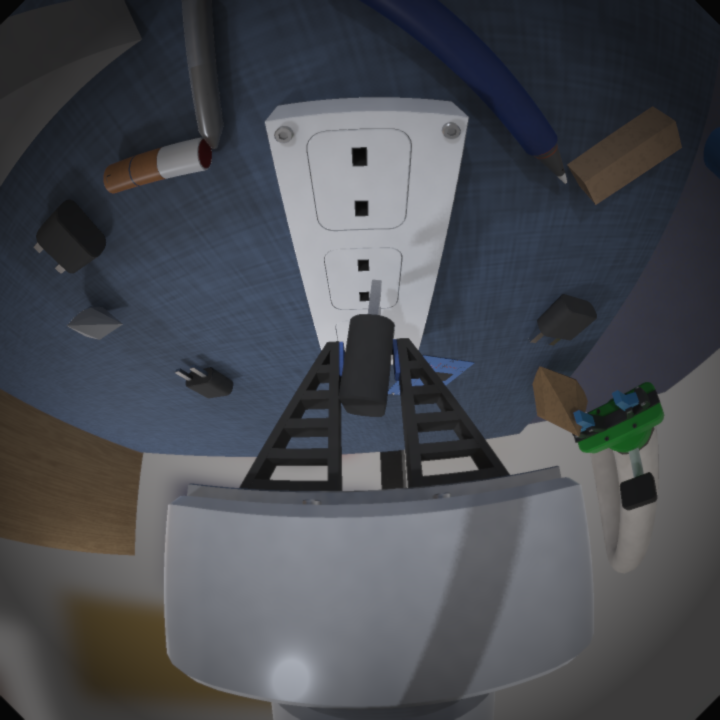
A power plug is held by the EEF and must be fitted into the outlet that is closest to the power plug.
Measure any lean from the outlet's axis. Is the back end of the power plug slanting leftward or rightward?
It slants leftward.
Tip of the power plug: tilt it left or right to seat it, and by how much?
Left by 9°
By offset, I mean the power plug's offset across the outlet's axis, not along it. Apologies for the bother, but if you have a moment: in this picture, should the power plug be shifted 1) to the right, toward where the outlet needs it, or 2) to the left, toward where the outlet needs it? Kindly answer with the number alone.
2
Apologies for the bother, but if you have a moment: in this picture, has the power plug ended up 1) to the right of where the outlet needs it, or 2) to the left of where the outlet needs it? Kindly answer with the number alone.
1
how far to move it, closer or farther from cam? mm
farther, 2.5 mm
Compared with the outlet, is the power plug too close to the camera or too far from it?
Too close
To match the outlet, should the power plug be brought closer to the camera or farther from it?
Farther
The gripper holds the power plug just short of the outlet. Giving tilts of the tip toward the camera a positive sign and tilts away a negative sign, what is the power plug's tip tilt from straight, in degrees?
+9°
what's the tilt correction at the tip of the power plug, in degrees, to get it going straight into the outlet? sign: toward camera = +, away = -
-9°
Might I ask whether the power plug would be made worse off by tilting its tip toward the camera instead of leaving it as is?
Yes
